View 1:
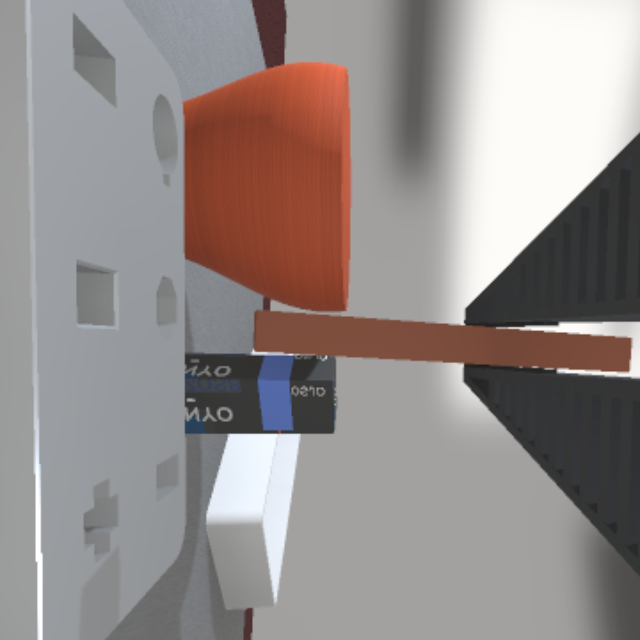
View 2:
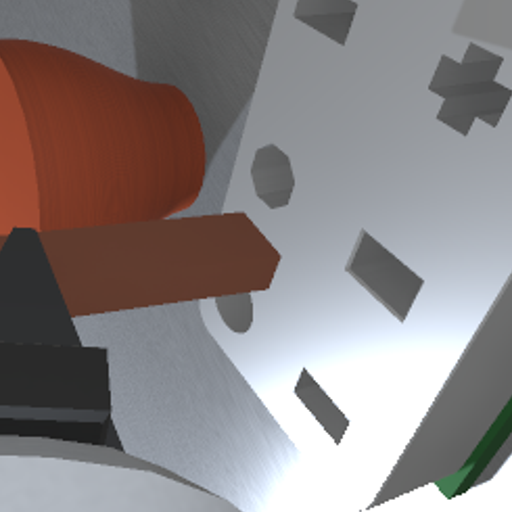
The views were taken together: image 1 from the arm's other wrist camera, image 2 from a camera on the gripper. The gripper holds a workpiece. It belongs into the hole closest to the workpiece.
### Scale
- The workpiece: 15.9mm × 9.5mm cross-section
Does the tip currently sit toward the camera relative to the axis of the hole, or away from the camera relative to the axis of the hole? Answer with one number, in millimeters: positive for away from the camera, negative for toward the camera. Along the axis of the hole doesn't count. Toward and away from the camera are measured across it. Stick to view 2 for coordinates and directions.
+2.6
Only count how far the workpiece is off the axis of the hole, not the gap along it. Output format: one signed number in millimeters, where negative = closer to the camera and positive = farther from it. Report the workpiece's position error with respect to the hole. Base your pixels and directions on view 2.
2.6
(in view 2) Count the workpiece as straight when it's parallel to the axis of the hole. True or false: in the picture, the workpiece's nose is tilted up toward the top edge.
False
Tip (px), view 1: [257, 331]
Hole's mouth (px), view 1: [99, 297]
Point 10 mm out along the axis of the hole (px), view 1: [151, 299]
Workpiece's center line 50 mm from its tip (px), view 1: [461, 344]
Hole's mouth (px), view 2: [381, 274]
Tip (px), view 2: [257, 249]
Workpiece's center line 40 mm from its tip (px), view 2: [90, 269]
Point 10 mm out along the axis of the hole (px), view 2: [348, 283]
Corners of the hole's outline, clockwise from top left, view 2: [362, 231], [421, 281], [401, 319], [347, 268]
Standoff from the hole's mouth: 29.4 mm
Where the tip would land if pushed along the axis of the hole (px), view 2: [358, 226]
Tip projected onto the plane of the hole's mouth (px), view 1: [120, 327]
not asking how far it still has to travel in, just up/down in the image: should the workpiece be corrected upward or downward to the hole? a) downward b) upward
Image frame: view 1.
b
